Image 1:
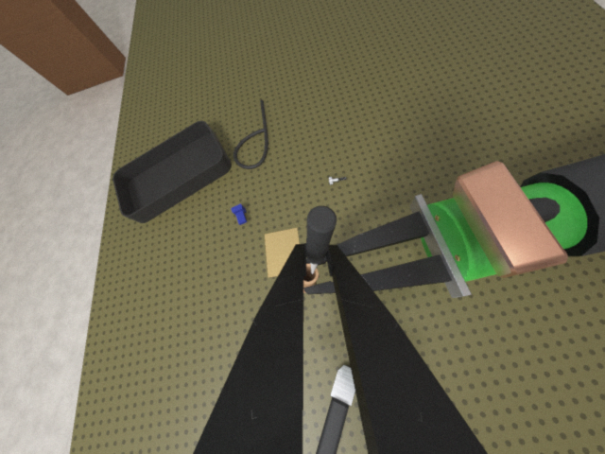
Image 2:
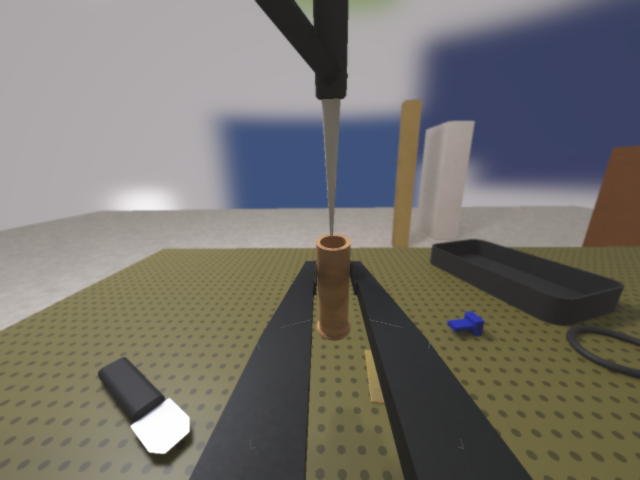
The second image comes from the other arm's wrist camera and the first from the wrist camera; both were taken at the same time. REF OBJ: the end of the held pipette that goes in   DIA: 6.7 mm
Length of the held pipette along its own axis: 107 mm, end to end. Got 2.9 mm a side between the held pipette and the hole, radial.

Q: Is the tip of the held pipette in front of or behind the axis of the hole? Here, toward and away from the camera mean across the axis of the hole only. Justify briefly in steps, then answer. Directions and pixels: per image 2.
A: Leading end at (331, 235), hole at (333, 241)
Gap along the axis ≈ 4.9 mm
Pushed straight in, it lands at (331, 245)
Its miss has a component of 3.3 px toward the viewer
Scale that way ≈ 1.02 px/mm
Offset = 3.3 / 1.02 = 3.2 mm
So: In front

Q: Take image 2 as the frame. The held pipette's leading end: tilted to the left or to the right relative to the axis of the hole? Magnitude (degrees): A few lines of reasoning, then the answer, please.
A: Leading end at (331, 235)
50 mm back along its center line: (331, 111)
If it were straight, that would be at (330, 111)
The difference has a component of 0.6 px to the right
At about 2.79 px/mm, that's 0.6 / 2.79 = 0.2 mm
Its tail end leans asin(0.2 / 50) = 0° that way
So: 0°
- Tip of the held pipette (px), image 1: (312, 272)
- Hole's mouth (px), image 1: (308, 273)
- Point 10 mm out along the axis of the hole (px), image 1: (308, 271)
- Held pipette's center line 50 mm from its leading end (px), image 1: (315, 257)
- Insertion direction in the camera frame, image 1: [0.00, 0.37, 0.93]
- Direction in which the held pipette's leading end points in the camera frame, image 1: [0.01, 0.37, 0.93]
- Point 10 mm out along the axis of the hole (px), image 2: (333, 222)
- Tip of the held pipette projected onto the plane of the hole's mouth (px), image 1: (312, 273)
